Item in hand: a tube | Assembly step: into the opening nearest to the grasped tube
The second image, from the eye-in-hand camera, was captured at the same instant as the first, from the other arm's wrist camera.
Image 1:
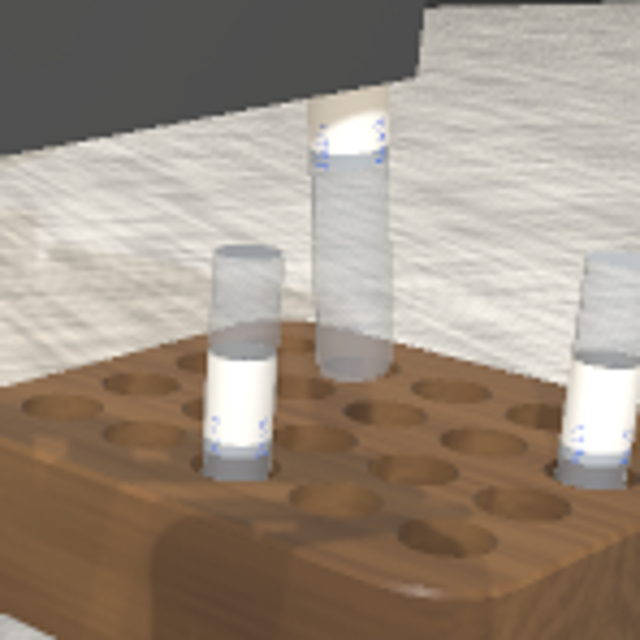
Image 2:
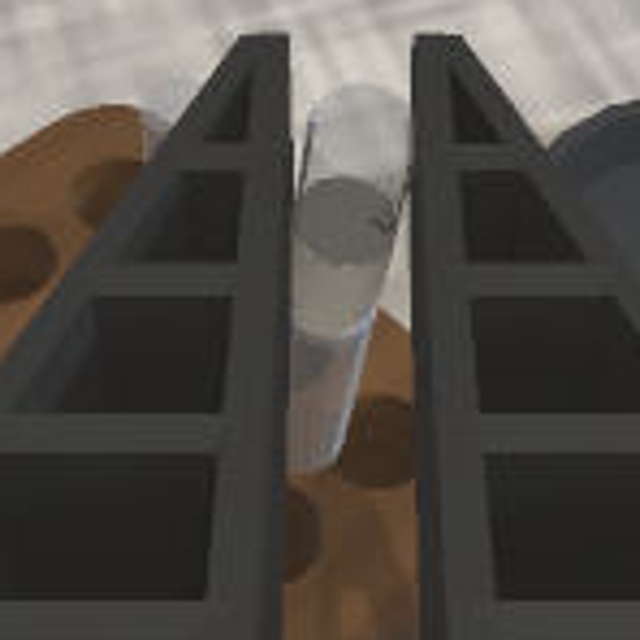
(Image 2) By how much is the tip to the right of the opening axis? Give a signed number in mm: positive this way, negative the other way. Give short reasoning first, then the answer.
Tip at [299, 435], opening at [268, 533]
Gap along the axis ≈ 16.8 mm
Pushed straight in, it lands at [302, 532]
Its miss has a component of 34.7 px to the right
Scale that way ≈ 10.19 px/mm
Offset = 34.7 / 10.19 = 3.4 mm
So: 3.4

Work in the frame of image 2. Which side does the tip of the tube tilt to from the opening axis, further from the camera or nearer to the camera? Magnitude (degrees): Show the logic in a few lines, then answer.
Tip at [299, 435]
30 mm back along its center line: [336, 262]
If it were straight, that would be at [291, 221]
The difference has a component of 39.6 px nearer to the camera
At about 10.09 px/mm, that's 39.6 / 10.09 = 3.9 mm
Its upper end leans asin(3.9 / 30) = 7° that way, so its tip points further from the camera
So: further, 7°

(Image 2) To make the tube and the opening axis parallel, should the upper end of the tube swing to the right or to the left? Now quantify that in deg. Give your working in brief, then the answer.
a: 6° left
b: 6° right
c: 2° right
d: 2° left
Tip at [299, 435]
30 mm back along its center line: [336, 262]
If it were straight, that would be at [291, 221]
The difference has a component of 41.4 px to the right
At about 12.63 px/mm, that's 41.4 / 12.63 = 3.3 mm
Its upper end leans asin(3.3 / 30) = 6° that way, so its tip points to the left
So: a

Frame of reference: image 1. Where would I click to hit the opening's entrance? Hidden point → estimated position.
[335, 499]

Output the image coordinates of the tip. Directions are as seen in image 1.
[353, 368]

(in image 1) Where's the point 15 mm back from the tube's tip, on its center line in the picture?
[351, 238]

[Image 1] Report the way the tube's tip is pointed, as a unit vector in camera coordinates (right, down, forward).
[0.11, 0.87, 0.48]

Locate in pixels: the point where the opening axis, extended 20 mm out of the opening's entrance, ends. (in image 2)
[261, 416]

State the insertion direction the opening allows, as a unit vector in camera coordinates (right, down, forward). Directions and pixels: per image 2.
[0.00, 0.77, 0.64]

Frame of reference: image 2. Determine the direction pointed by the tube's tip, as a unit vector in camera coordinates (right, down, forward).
[-0.12, 0.68, 0.72]

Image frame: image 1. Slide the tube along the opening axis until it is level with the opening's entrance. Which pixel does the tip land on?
[341, 510]

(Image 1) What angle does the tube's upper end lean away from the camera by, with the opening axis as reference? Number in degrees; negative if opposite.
-8

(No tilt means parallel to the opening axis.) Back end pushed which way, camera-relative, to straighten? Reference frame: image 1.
Away from the camera.
